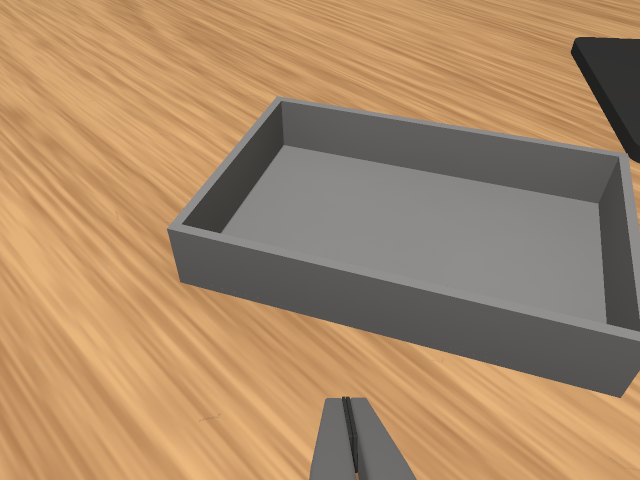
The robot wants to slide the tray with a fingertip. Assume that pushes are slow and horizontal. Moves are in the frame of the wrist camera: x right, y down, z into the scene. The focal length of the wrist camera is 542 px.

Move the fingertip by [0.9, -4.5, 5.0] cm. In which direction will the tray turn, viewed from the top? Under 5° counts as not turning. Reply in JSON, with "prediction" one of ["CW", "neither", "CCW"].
{"prediction": "CW"}

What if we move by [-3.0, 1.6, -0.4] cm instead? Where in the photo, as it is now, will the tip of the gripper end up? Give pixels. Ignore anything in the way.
[246, 468]

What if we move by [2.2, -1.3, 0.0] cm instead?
[417, 370]

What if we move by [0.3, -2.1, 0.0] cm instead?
[354, 342]

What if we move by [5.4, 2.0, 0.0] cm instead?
[524, 477]
